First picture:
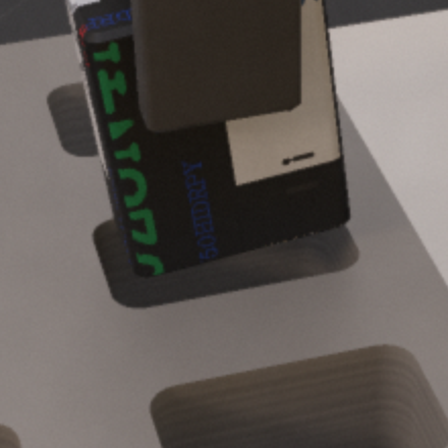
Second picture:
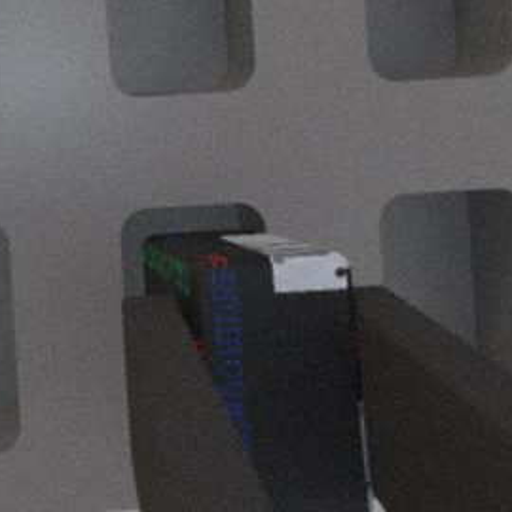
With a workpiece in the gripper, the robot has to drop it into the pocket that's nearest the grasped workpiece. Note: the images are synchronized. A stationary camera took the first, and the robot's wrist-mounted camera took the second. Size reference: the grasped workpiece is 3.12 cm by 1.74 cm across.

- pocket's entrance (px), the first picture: x=224, y=244
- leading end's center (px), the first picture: x=231, y=221
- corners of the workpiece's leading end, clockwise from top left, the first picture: x=119, y=217, x=315, y=166, x=347, y=225, x=141, y=279
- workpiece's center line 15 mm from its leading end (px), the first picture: x=216, y=132
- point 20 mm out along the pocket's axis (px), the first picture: x=218, y=124
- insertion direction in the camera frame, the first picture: [0.02, 0.78, 0.63]
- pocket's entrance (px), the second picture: x=199, y=324
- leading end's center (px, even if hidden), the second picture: x=208, y=339
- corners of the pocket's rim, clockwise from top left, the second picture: x=118, y=209, x=264, y=201, x=280, y=441, x=133, y=448
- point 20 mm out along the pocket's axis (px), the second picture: x=227, y=366
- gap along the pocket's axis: 3.2 mm
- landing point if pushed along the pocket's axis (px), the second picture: x=204, y=333
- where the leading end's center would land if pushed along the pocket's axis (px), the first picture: x=232, y=239
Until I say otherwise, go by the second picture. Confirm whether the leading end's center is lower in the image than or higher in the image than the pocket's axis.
lower
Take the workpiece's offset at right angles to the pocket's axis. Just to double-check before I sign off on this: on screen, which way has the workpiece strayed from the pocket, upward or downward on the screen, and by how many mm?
Downward, 1.3 mm
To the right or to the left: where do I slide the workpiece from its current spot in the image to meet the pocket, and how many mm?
To the left, 0.8 mm
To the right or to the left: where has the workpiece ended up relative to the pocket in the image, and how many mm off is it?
To the right, 0.8 mm
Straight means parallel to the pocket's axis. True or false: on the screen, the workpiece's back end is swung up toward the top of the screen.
True
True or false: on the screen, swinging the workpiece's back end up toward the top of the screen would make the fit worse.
True
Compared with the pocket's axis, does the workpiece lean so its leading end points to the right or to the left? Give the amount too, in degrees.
left, 1.3°
